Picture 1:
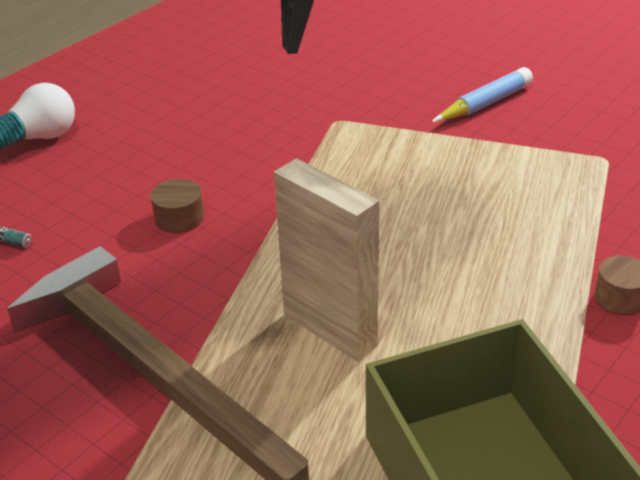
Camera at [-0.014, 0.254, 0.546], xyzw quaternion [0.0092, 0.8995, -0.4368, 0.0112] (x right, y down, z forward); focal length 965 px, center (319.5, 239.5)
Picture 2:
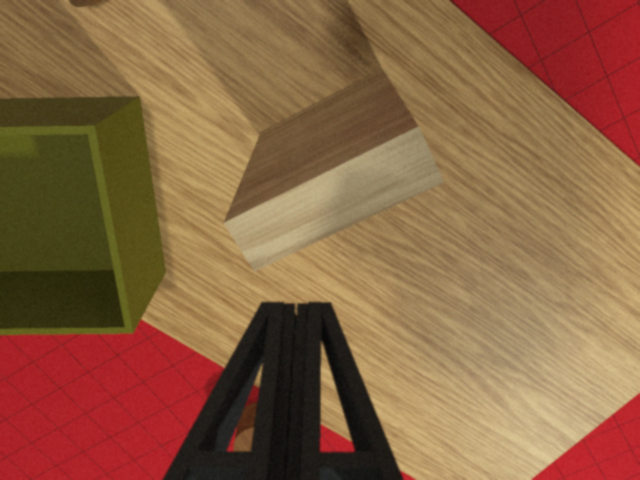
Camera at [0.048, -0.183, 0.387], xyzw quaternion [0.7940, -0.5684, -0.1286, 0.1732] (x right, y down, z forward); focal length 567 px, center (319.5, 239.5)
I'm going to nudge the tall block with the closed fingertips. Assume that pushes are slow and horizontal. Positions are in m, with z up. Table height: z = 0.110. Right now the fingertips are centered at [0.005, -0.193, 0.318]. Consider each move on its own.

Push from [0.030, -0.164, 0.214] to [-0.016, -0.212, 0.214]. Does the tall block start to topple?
Yes.

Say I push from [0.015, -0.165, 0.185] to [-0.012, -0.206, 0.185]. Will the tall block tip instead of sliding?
Yes

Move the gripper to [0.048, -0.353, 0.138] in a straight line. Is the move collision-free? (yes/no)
yes
